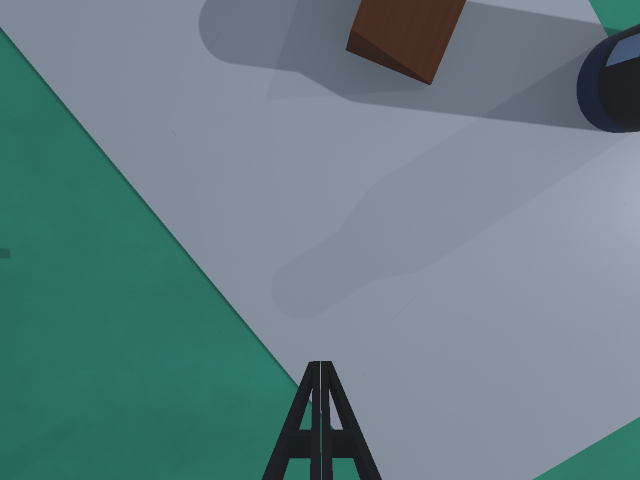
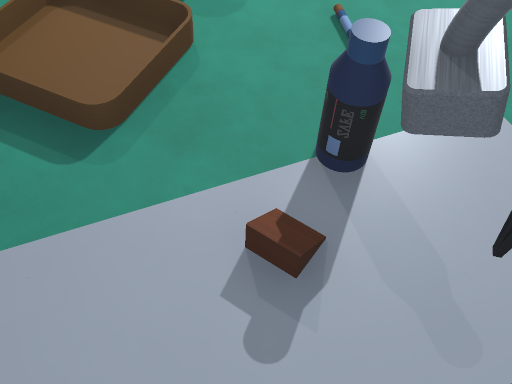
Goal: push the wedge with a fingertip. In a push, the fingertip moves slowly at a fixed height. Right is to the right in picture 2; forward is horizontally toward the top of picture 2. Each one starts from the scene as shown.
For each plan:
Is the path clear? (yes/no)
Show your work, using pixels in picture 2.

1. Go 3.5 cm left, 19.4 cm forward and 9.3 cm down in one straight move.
Path of the gripper's tip: (496, 252) to (361, 122)
Height above the table: 10.2 cm to 0.9 cm
After 17.8 cm, a finger hits the bottle at (391, 77).
Answer: no

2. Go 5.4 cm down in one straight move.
Path of the gripper's tip: (496, 252) to (463, 296)
Height above the table: 10.2 cm to 4.8 cm
Nothing is in the way.
Answer: yes

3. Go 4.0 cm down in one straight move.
Path of the gripper's tip: (496, 252) to (471, 286)
Height above the table: 10.2 cm to 6.2 cm
Nothing is in the way.
Answer: yes
